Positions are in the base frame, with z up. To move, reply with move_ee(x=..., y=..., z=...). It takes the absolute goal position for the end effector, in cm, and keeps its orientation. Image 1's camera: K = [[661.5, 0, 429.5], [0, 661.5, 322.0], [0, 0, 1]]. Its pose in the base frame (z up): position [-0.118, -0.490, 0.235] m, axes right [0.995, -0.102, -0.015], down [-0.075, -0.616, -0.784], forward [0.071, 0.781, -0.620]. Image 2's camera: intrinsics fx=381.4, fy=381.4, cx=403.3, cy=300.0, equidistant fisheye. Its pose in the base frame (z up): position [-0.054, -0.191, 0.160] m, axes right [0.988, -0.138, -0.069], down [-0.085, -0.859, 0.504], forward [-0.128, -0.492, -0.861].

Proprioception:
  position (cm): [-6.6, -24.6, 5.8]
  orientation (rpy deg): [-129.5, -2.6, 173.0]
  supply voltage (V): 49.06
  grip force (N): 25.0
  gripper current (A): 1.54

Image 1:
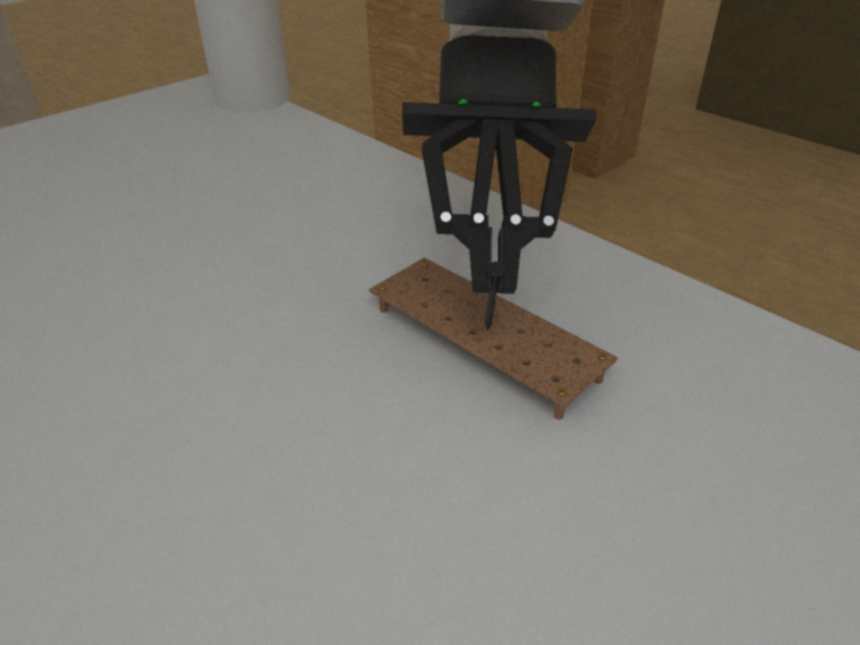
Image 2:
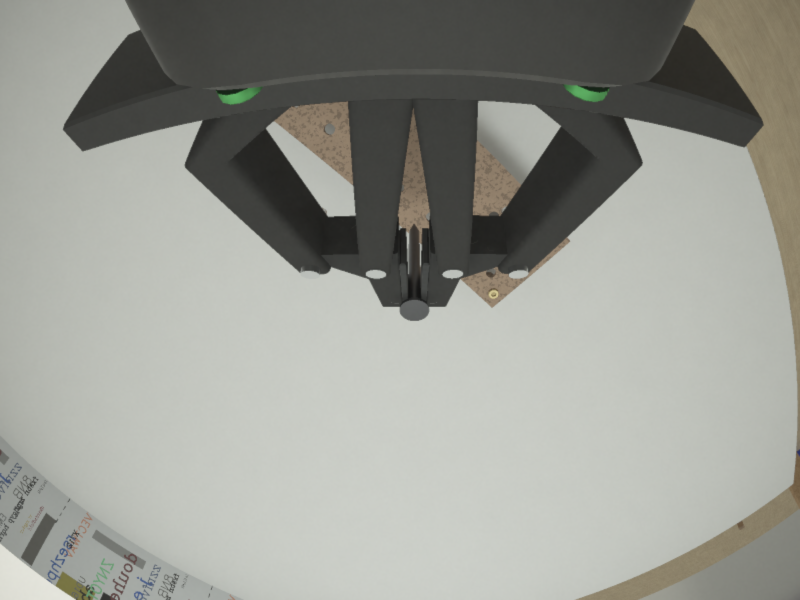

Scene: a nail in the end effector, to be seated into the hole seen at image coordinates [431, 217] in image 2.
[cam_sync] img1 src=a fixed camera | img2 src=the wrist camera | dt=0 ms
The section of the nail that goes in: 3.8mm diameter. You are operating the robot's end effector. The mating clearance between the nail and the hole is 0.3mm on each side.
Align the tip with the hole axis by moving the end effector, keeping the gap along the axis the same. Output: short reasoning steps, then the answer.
Now at [-6.6, -24.6, 5.8]
Move by [0.6, -0.1, 0.0]
x: -6.6 + 0.6 = -6.0
y: -24.6 - 0.1 = -24.7
z: 5.8 + 0.0 = 5.8
So: move_ee(x=-6.0, y=-24.7, z=5.8)
